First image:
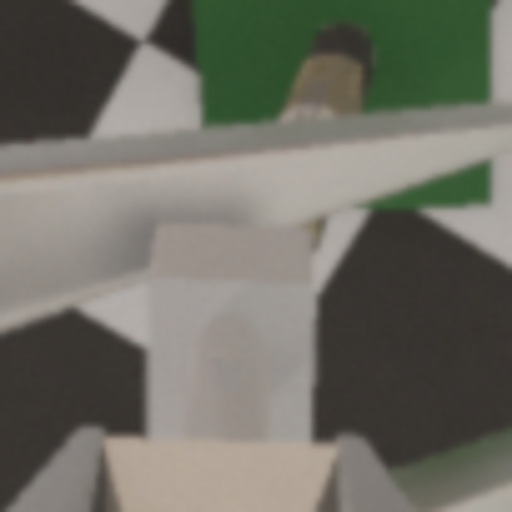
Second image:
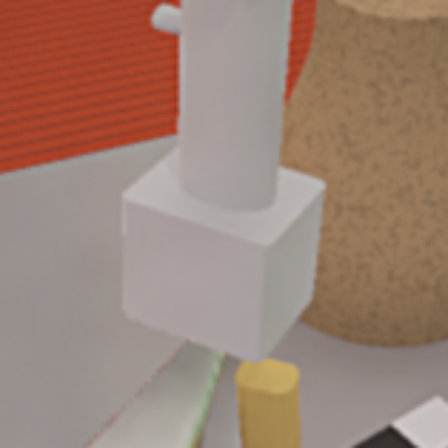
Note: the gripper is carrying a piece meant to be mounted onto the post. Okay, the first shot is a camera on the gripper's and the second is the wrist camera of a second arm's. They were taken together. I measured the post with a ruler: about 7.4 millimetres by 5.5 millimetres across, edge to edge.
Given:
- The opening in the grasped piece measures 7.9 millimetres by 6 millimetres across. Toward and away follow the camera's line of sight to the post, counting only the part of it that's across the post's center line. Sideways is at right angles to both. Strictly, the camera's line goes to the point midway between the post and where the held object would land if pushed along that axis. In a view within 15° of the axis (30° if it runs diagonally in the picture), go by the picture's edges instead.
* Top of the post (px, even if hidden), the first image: (239, 335)
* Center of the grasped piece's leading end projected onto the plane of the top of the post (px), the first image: (243, 283)
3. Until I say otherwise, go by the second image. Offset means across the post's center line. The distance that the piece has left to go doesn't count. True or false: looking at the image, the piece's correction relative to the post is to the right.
True
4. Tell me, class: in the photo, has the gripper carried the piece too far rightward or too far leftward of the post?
It has carried it too far leftward.
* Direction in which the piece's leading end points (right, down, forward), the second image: [-0.15, 0.74, 0.65]
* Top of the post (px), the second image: (267, 374)
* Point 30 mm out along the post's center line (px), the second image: (256, 159)
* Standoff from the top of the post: 8.5 mm
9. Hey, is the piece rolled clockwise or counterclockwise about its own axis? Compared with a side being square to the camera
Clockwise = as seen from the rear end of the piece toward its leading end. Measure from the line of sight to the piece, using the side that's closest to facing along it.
Clockwise
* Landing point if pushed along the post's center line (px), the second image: (225, 361)
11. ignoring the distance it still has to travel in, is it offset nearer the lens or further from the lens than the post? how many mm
further from the lens, 2.9 mm
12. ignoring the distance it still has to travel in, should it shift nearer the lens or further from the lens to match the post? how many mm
nearer the lens, 2.9 mm
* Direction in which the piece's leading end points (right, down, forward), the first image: [-0.02, -0.50, 0.86]
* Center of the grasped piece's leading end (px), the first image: (233, 307)
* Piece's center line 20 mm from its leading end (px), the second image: (228, 153)
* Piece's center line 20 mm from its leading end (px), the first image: (229, 386)
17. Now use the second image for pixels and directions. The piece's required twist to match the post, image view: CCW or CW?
CCW
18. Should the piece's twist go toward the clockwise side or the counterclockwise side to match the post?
counterclockwise
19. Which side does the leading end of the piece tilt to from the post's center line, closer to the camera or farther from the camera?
Closer
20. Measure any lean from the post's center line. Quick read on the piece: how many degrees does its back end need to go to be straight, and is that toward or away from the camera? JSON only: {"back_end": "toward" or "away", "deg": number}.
{"back_end": "toward", "deg": 2.9}
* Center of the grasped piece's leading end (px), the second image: (221, 307)
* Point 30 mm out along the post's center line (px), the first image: (202, 434)
